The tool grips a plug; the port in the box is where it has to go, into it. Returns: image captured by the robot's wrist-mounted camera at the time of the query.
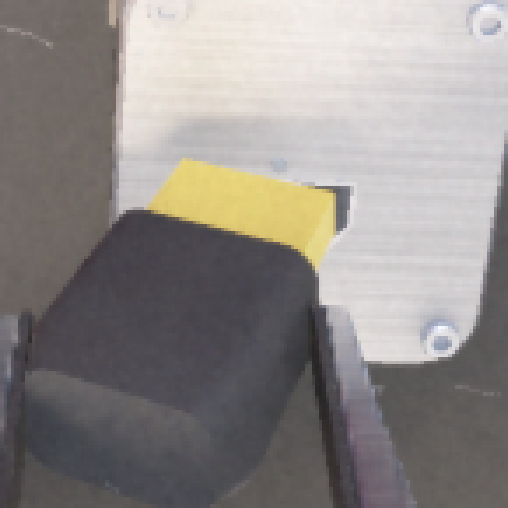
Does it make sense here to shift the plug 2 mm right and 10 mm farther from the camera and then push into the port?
Not yet. Swing the plug's back end 23 degrees right and 6 degrees farther from the camera, pivoting on its tip. Turn it 5 degrees clockwise, as seen from its back end. Then make that move, and push it straight in.
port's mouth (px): [273, 215]
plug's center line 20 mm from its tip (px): [194, 313]
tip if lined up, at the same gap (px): [281, 274]
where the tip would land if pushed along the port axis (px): [251, 153]
